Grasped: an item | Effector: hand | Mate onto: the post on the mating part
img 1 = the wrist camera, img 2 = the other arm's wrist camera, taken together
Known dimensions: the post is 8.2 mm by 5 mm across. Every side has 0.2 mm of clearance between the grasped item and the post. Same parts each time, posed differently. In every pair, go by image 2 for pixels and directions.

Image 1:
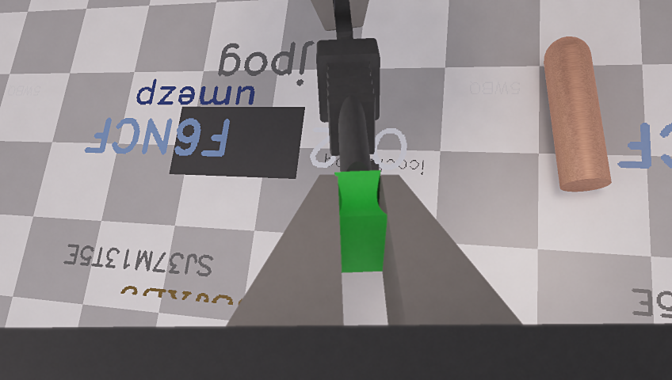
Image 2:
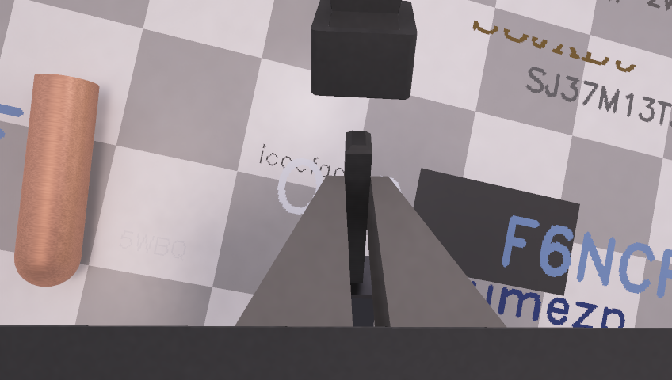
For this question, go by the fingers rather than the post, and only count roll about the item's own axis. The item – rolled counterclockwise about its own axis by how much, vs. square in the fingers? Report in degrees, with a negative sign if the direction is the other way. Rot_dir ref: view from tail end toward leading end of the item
3
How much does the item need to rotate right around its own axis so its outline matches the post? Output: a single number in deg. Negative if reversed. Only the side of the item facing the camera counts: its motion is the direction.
2
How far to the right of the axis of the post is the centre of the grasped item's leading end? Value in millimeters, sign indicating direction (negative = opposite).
-0.1
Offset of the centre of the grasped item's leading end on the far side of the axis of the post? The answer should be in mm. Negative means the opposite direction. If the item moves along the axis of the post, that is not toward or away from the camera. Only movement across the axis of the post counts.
3.3
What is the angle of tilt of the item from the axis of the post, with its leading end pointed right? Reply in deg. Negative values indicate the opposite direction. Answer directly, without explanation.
0

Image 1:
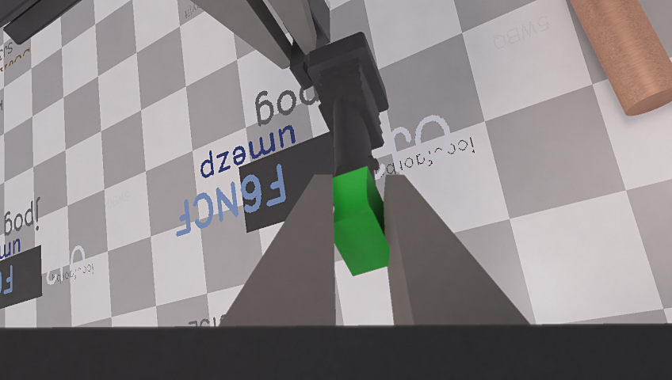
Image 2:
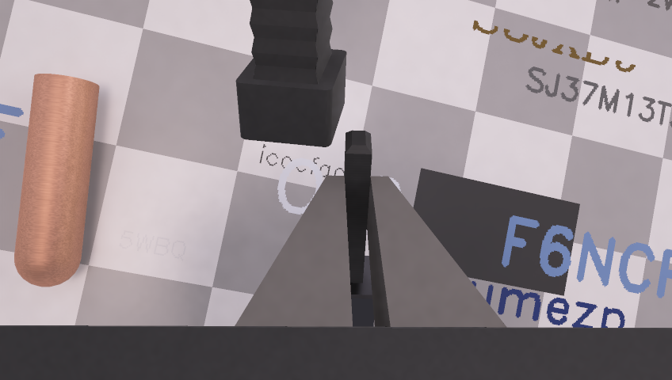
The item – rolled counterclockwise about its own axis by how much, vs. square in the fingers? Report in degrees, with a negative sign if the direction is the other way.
23
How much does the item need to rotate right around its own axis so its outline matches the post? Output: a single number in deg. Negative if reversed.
7
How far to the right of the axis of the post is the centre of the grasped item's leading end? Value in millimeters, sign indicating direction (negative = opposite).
-12.2
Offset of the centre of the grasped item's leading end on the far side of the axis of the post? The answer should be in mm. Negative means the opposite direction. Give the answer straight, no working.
4.7
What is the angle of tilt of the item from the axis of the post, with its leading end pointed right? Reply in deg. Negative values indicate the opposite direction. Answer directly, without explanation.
0

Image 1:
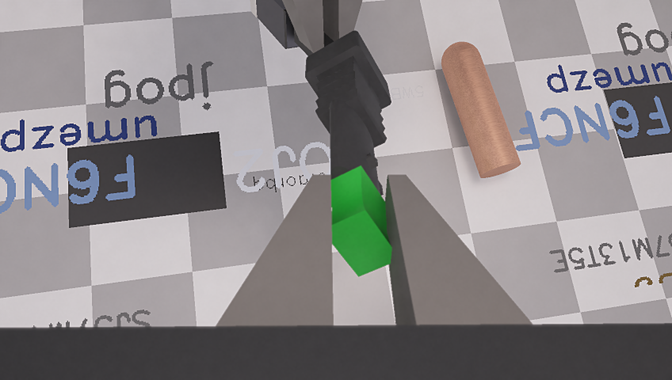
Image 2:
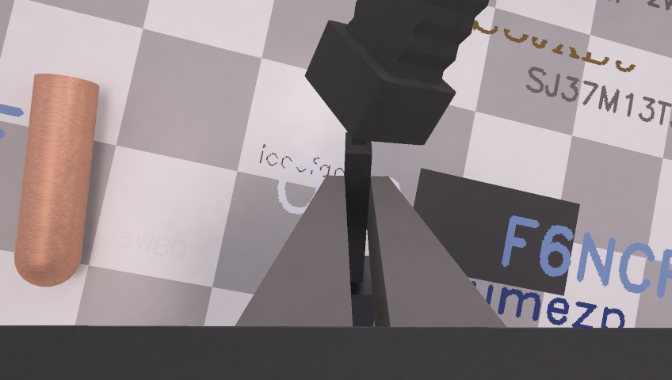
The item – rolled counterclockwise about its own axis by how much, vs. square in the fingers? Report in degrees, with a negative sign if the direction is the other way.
31
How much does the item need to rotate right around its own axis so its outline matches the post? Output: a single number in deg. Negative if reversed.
-31
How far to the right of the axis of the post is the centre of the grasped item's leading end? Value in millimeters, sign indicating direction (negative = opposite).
0.6
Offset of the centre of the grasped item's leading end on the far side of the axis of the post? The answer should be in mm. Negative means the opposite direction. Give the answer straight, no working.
-1.5
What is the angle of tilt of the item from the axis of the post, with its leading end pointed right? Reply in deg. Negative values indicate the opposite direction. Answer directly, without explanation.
-22
